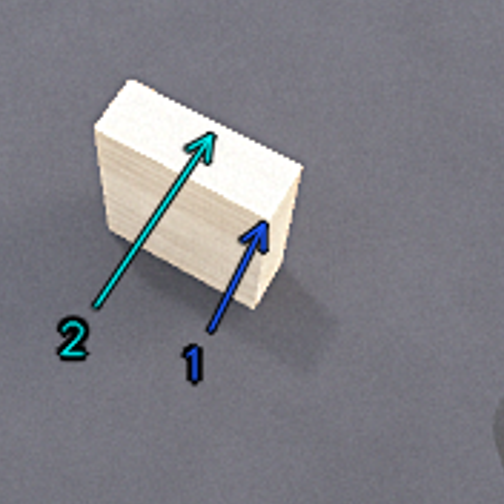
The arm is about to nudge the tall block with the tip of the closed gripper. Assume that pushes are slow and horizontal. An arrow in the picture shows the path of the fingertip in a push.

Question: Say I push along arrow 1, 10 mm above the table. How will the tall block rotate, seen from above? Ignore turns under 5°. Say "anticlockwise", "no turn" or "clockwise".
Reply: anticlockwise

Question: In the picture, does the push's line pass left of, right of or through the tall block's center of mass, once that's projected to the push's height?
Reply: Right of it

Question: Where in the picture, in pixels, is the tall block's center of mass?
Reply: (195, 201)

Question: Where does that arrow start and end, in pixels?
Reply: From (210, 330) to (263, 224)
